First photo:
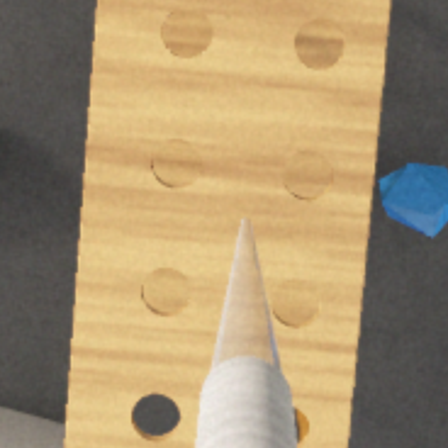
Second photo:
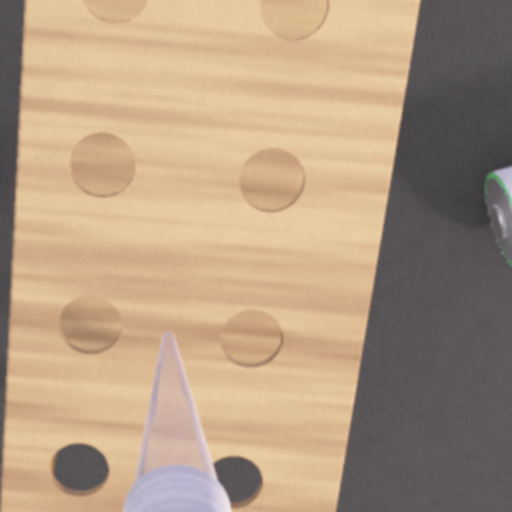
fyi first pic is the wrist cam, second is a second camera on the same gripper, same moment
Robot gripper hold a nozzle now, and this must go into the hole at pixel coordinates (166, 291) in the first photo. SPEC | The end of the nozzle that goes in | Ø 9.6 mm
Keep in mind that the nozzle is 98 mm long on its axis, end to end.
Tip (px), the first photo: [246, 222]
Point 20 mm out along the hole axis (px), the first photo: [155, 340]
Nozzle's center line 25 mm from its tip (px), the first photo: [246, 285]
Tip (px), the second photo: [168, 336]
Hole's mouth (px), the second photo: [272, 180]
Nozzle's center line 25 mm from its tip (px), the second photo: [171, 401]
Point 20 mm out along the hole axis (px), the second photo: [288, 209]
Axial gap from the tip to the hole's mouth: 16 mm
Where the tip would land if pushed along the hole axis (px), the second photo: [167, 302]
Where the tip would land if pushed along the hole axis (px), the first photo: [245, 195]

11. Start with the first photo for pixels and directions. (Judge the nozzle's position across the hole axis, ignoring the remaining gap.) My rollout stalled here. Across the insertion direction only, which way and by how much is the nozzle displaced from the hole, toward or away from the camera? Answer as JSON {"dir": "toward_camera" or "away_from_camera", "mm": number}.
{"dir": "toward_camera", "mm": 23}

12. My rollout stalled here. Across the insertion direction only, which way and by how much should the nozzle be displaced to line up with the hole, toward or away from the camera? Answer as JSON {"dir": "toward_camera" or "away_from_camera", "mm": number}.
{"dir": "away_from_camera", "mm": 23}

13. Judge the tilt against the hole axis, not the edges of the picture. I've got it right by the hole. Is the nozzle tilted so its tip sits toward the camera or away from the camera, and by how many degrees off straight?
Tip toward the camera, 2°

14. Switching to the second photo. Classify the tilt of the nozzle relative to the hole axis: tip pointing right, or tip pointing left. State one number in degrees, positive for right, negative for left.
-1

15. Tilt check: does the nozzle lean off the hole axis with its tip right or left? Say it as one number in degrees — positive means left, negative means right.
1
